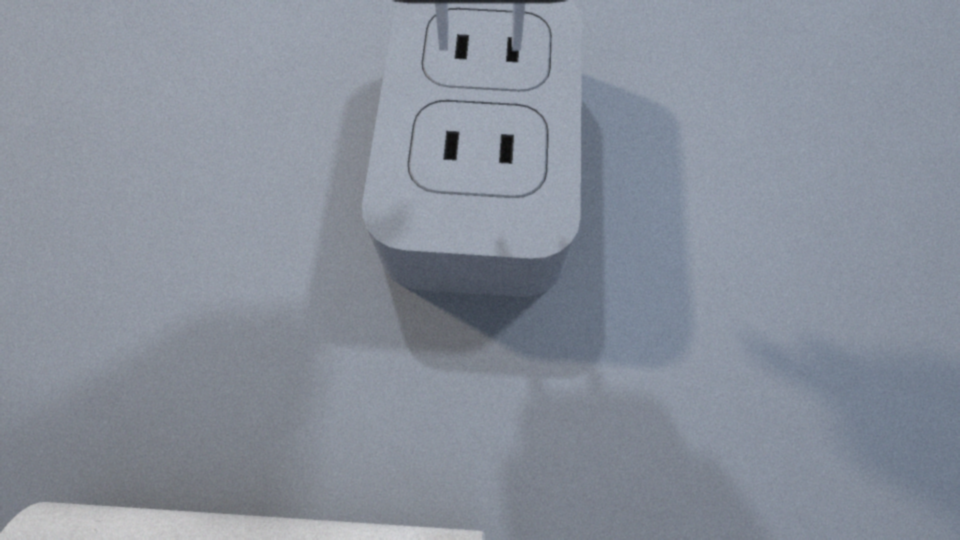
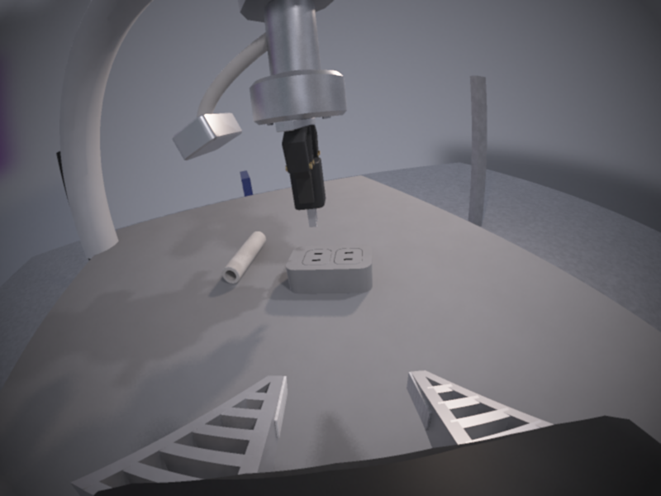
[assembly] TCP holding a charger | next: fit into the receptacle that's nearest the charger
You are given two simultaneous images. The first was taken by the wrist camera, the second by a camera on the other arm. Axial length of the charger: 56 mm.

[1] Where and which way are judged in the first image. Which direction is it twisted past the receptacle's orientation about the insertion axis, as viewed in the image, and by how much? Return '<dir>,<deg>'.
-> counterclockwise,4
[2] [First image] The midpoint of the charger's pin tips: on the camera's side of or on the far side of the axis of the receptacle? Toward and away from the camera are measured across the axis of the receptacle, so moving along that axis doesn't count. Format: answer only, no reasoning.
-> far side
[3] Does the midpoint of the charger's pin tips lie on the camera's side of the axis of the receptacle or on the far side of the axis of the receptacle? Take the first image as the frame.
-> far side
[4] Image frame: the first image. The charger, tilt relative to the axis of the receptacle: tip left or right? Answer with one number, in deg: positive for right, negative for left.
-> 0
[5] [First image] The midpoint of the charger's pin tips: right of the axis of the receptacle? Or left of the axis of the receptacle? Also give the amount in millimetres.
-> 0.3 mm right
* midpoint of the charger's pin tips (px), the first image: [480, 37]
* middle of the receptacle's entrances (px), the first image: [478, 147]
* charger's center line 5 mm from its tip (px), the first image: [480, 15]
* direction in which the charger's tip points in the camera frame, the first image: [0.00, 0.36, 0.93]
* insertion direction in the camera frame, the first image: [0.00, 0.37, 0.93]
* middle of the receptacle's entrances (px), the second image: [317, 256]
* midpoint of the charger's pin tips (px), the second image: [313, 224]
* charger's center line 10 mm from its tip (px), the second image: [312, 213]
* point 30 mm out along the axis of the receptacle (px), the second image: [313, 226]
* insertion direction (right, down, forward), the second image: [0.10, 0.90, 0.43]
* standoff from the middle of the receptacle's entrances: 32.5 mm
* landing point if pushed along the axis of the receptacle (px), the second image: [318, 256]
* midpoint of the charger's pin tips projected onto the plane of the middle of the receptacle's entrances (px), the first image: [480, 144]
